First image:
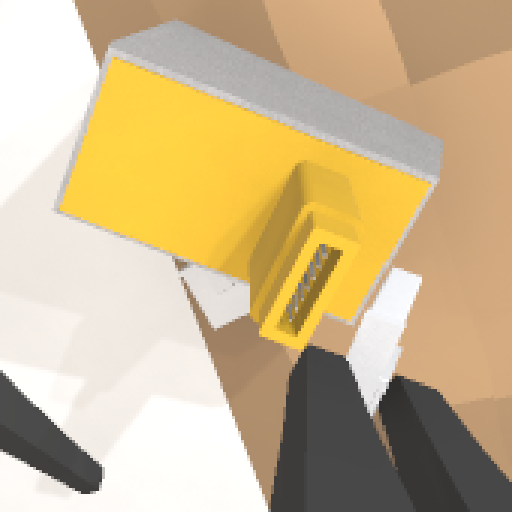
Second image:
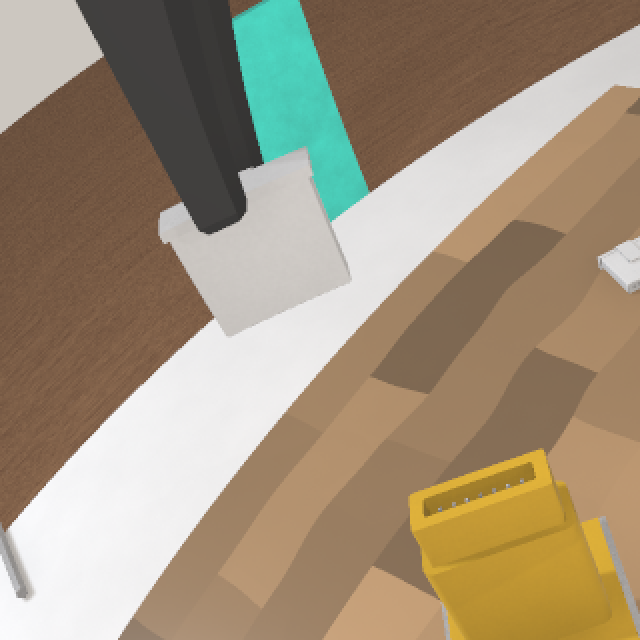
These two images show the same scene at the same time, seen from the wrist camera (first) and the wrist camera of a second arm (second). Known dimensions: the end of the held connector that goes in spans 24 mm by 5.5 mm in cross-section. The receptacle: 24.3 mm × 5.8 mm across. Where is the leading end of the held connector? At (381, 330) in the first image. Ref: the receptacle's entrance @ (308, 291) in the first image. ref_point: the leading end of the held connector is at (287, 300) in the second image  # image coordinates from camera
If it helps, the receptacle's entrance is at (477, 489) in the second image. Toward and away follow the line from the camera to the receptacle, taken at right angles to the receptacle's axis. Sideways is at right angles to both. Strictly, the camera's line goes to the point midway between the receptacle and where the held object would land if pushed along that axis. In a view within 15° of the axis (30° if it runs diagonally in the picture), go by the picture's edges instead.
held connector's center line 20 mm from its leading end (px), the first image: (360, 377)
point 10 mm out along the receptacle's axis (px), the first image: (311, 310)
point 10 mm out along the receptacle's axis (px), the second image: (461, 452)
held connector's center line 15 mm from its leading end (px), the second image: (254, 236)
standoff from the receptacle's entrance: 51.6 mm
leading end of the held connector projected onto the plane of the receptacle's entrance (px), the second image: (395, 513)
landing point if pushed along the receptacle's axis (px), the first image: (351, 225)

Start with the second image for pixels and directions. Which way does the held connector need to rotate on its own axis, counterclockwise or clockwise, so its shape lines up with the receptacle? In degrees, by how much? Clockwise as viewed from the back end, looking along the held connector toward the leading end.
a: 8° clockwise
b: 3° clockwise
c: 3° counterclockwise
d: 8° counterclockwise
a

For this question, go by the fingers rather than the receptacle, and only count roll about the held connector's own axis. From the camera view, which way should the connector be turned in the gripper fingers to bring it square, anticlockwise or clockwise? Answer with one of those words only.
clockwise

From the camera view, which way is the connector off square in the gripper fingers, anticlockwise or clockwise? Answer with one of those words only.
anticlockwise

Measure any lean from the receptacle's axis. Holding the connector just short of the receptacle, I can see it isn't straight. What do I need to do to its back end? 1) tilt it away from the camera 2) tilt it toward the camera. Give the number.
1

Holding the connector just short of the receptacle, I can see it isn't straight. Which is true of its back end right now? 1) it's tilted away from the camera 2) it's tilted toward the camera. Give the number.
2
